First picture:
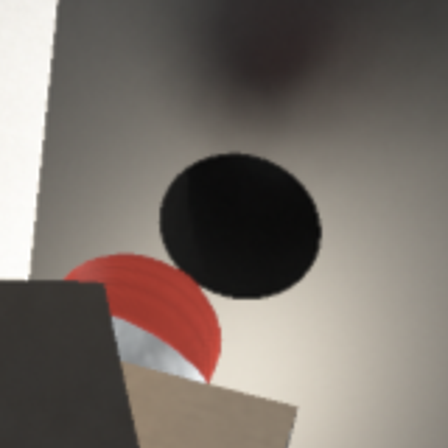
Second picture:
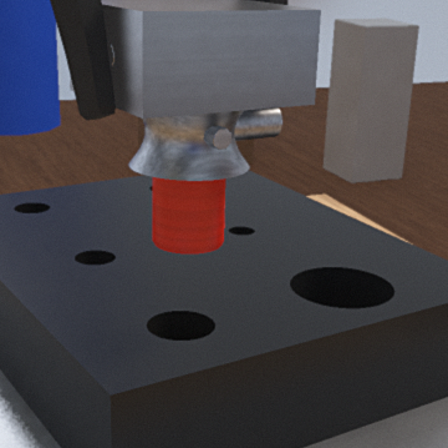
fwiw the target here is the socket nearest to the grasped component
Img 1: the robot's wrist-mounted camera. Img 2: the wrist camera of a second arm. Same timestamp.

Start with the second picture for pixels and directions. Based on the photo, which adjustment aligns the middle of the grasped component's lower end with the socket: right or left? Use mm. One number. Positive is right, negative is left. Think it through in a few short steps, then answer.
Leading end at [188, 242], socket at [181, 325]
Gap along the axis ≈ 25.5 mm
Pushed straight in, it lands at [186, 332]
Its miss has a component of 5.8 px right
Scale that way ≈ 3.73 px/mm
Offset = 5.8 / 3.73 = 1.6 mm
Answer: -1.6

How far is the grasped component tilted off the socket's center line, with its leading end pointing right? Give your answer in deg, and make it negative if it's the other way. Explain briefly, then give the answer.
Leading end at [188, 242]
50 mm back along its center line: [191, 39]
If it were straight, that would be at [191, 40]
The difference has a component of 0.1 px left
At about 4.3 px/mm, that's 0.1 / 4.3 = 0.0 mm
Its rear end leans asin(0.0 / 50) = 0° that way
Answer: 0

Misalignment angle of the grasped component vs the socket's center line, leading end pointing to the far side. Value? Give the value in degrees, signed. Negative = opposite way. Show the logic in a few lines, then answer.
If it were straight, the grasped component would be seen about 69° from end-on
It's seen about 71° from end-on
Its rear end leans 71 - 69 = 2° to the far side, so its leading end points to the near side
Answer: -2

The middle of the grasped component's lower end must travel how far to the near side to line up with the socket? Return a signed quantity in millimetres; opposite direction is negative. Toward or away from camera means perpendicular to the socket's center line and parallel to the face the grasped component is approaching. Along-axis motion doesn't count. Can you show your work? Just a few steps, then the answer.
The second picture: leading end at [188, 242], socket at [181, 325]
The first picture: leading end at [136, 327], socket at [238, 228]
Let g be the gap along the axis, d the offset away from the second picture's camera, and s the offset to the right in the second picture
s ≈ 1.5 mm
In the second picture it looks 21.0 mm out along the axis: 0.9 g + 0.44 d = 21.0
In the first picture it looks -4.7 mm across the axis (right is positive): 0.96 d - 0.28 s = -4.7
Solving: g = 25.5 mm, d = -4.5 mm
Answer: -4.5
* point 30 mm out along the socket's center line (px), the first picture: [166, 369]
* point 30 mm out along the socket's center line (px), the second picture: [182, 219]
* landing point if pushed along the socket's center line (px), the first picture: [200, 212]

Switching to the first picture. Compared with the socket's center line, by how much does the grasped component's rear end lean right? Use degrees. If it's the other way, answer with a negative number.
2
